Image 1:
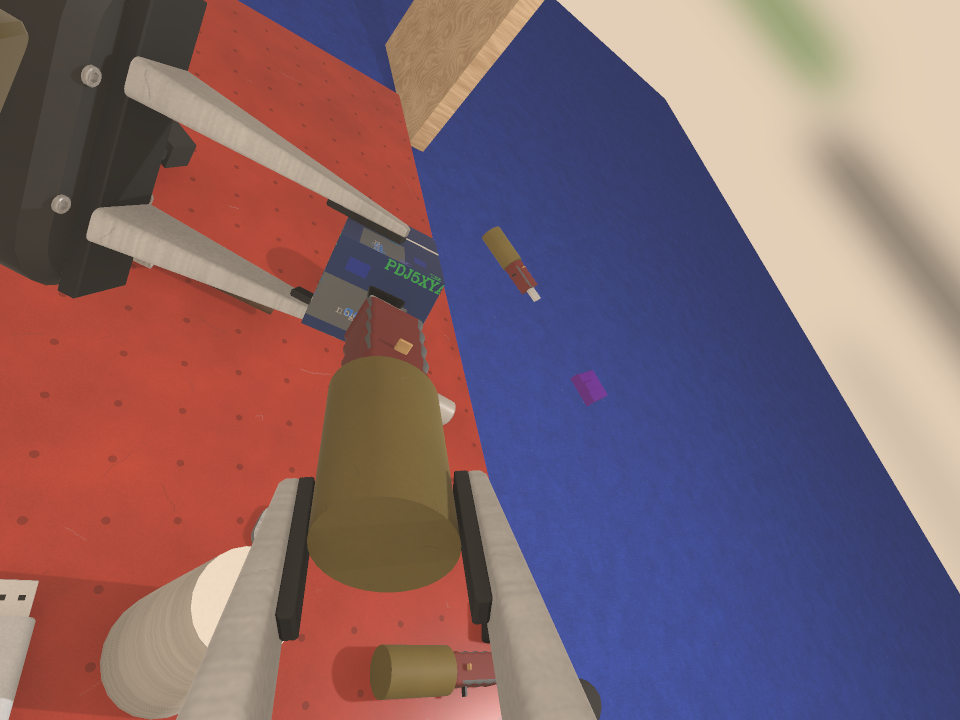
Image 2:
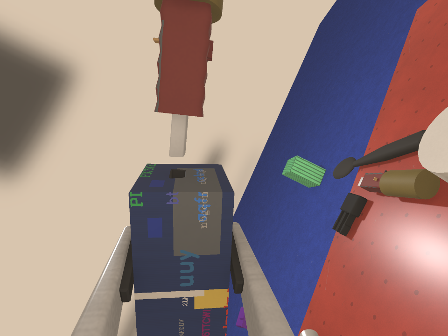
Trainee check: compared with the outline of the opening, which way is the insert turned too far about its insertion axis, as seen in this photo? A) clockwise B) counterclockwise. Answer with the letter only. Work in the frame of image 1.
A
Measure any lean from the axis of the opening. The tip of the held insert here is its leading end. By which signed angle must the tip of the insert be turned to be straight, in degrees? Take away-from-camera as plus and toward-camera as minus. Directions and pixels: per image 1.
+6°
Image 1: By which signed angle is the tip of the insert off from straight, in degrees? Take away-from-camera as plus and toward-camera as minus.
-6°
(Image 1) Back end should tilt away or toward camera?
toward
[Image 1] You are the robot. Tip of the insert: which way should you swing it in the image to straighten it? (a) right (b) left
a
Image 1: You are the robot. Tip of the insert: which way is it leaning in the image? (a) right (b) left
b
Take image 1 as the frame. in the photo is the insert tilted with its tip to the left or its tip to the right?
left
